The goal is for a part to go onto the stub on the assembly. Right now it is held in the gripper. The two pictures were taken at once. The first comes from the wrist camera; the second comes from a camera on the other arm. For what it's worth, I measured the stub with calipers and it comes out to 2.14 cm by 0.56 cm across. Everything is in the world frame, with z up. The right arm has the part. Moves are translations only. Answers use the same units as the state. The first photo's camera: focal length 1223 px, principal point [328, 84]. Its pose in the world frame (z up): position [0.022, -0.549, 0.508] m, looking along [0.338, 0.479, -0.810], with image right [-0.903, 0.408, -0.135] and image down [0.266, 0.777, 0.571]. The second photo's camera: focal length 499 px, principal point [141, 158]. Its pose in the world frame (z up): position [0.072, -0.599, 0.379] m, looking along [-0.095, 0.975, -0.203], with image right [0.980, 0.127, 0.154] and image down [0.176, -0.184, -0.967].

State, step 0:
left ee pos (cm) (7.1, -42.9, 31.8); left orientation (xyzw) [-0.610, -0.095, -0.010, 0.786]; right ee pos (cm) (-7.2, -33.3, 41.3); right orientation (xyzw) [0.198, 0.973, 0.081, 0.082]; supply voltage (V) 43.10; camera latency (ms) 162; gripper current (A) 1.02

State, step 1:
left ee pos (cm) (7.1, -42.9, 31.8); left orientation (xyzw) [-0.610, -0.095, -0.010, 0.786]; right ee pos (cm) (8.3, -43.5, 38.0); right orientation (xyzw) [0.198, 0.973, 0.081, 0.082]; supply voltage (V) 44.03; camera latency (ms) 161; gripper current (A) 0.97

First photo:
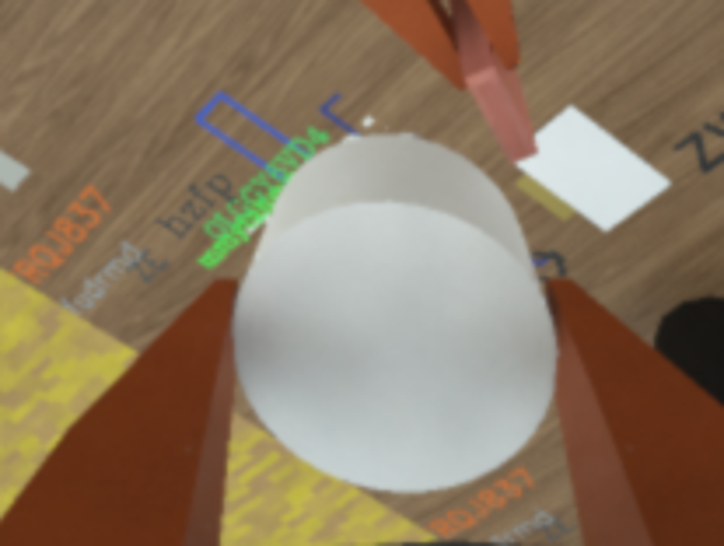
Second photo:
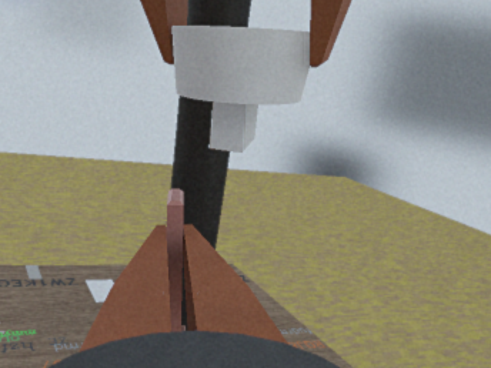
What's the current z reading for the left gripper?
31.8
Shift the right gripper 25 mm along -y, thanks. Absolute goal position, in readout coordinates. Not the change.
(8.3, -46.0, 38.0)
